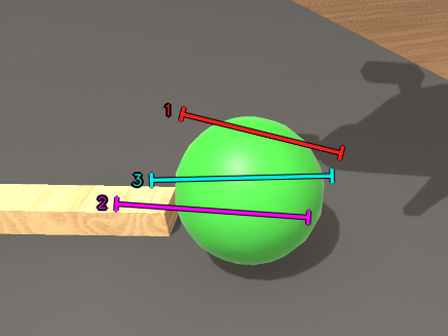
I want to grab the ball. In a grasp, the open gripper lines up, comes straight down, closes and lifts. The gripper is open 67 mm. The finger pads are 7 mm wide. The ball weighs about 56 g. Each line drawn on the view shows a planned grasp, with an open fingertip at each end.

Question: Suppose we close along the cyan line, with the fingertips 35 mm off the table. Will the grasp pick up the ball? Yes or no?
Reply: Yes
